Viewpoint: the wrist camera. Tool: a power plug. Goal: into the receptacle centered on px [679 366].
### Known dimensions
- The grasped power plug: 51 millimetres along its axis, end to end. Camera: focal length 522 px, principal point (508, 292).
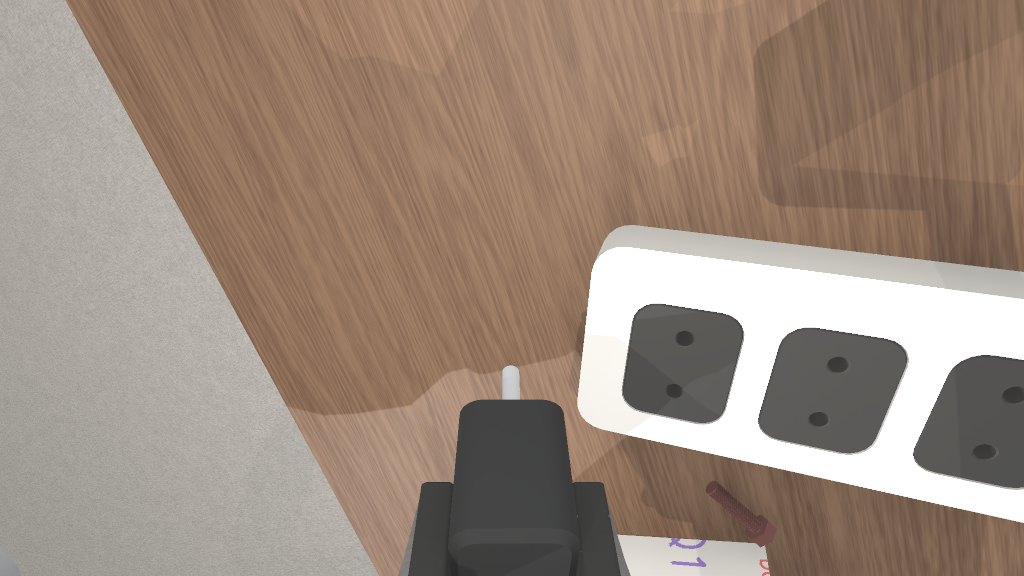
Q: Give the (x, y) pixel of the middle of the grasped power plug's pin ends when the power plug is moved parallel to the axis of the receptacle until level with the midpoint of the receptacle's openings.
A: (540, 338)
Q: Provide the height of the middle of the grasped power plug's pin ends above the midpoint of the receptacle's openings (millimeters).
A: 34 mm
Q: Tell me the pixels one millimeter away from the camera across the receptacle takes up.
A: 2.8
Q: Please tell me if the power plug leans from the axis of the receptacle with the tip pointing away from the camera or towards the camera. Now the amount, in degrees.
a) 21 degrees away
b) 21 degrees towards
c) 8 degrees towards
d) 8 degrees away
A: c
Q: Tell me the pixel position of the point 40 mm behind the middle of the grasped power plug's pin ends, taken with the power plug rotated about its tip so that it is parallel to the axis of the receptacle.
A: (453, 506)
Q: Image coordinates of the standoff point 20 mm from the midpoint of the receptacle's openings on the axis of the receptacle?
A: (678, 403)
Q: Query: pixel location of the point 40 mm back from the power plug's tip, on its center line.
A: (512, 535)
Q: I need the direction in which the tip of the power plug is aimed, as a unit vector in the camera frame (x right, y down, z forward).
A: [-0.01, -0.57, 0.82]
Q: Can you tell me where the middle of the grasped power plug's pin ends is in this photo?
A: (510, 396)
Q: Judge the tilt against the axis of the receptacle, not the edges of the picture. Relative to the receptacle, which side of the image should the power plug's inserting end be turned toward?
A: Right
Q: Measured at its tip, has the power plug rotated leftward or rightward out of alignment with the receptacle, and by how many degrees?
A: Leftward, 19°
